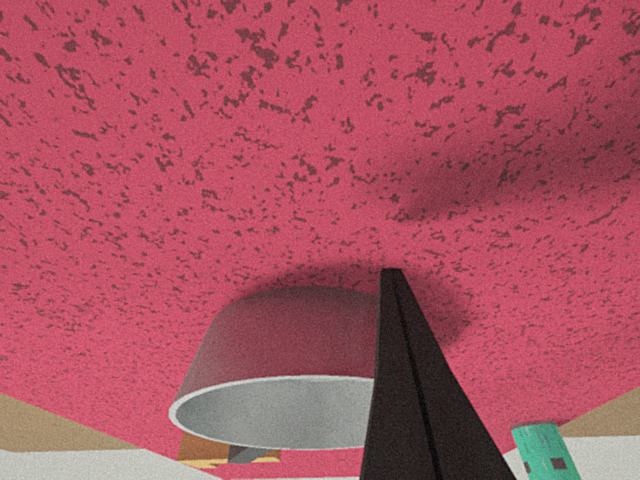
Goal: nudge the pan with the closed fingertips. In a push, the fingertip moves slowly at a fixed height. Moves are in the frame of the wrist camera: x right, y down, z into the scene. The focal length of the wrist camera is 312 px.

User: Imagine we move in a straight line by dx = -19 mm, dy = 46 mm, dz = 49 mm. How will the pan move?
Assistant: It slides along with almost no turn.

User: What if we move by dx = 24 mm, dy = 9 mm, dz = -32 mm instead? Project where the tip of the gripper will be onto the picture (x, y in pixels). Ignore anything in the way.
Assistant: (499, 313)

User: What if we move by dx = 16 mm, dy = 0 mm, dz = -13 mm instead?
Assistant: (443, 275)

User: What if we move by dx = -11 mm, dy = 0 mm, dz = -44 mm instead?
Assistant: (384, 289)

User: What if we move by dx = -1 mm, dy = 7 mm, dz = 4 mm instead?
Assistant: (385, 287)

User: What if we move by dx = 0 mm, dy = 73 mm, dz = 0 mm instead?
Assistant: (389, 460)
